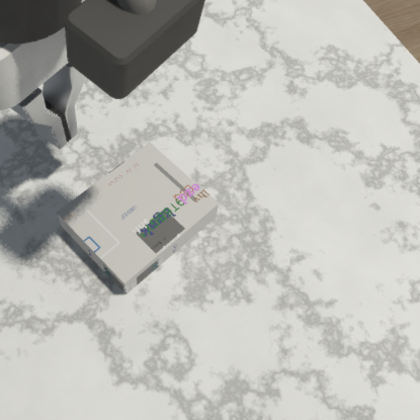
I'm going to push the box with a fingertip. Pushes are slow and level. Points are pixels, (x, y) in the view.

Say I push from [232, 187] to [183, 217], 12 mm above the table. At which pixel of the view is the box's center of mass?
[138, 215]

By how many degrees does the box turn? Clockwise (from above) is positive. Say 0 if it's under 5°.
12
